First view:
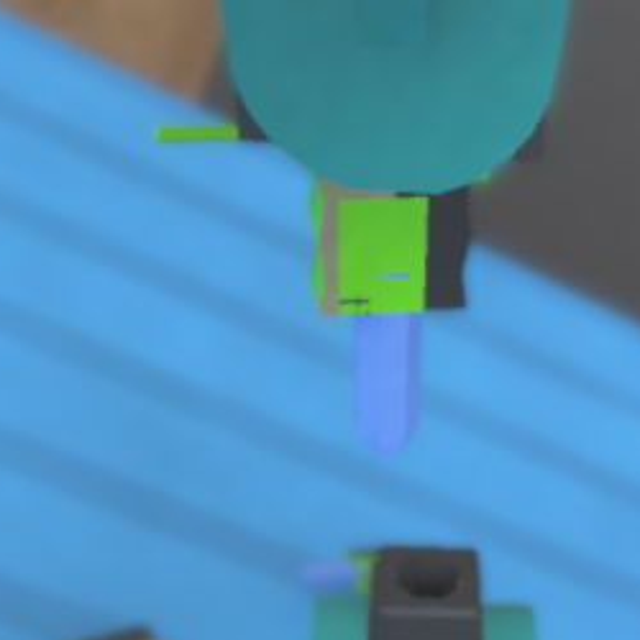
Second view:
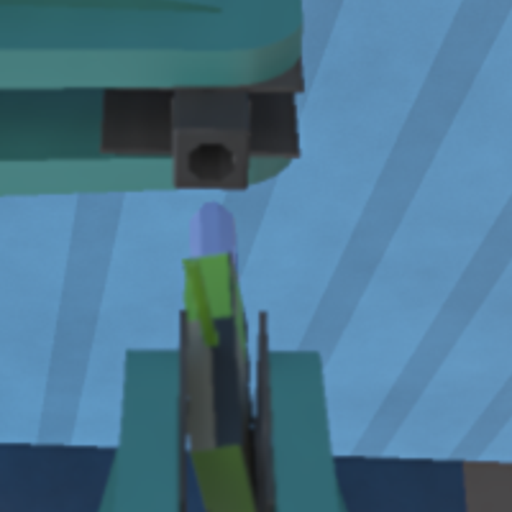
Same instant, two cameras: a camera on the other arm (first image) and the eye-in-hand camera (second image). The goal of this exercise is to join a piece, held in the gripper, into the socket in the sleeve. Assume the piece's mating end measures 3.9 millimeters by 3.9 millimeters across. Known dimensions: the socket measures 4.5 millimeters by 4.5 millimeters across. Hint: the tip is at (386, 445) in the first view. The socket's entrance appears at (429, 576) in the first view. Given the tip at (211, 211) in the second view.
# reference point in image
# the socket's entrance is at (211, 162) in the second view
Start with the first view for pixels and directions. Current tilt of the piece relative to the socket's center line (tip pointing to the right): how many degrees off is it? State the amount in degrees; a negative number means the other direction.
0
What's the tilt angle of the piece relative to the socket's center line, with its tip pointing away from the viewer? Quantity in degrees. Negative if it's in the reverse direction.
-1
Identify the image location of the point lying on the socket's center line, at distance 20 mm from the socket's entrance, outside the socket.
(440, 335)
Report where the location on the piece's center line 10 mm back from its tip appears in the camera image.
(388, 312)
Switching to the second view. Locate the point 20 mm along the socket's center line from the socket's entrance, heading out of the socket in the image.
(212, 302)
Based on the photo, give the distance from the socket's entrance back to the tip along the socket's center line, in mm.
11.4
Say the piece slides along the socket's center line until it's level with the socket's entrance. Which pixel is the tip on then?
(211, 135)
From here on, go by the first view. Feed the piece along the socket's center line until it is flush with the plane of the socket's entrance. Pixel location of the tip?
(383, 575)
